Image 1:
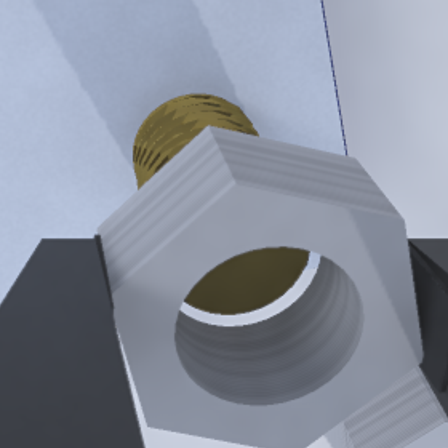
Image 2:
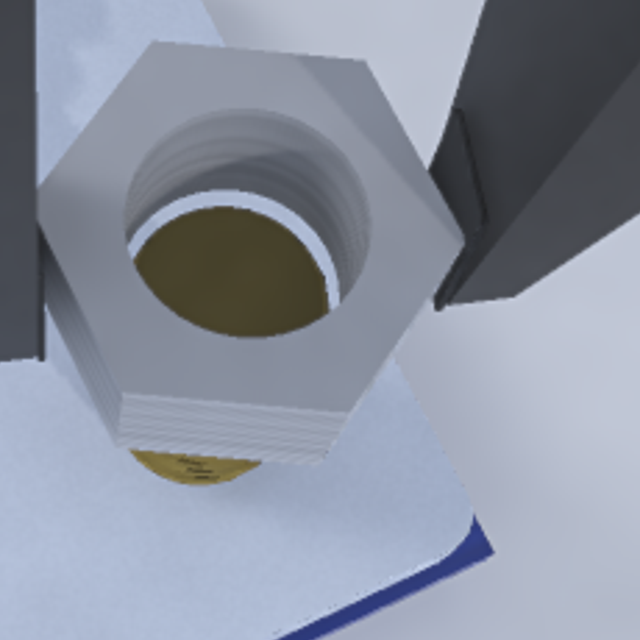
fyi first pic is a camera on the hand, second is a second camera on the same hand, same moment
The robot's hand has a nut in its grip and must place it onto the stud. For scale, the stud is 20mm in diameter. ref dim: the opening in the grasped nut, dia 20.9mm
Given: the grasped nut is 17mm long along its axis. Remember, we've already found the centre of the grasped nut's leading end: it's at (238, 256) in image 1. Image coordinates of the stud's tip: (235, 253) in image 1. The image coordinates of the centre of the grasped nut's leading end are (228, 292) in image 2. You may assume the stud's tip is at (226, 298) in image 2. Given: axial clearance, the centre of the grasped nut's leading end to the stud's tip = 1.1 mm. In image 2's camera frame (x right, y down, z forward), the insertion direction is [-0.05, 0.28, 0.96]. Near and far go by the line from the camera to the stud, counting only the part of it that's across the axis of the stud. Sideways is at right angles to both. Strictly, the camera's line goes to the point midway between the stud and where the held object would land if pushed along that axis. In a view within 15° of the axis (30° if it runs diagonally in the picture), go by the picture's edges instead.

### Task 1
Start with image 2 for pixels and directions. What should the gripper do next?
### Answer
It's lined up and straight, so guide it straight on.
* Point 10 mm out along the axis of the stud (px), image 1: (252, 293)
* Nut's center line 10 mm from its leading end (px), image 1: (255, 297)
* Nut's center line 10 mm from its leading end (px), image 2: (239, 252)
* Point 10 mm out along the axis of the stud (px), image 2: (237, 258)
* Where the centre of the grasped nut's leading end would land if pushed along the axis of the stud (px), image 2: (227, 296)
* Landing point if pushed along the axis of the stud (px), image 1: (236, 252)
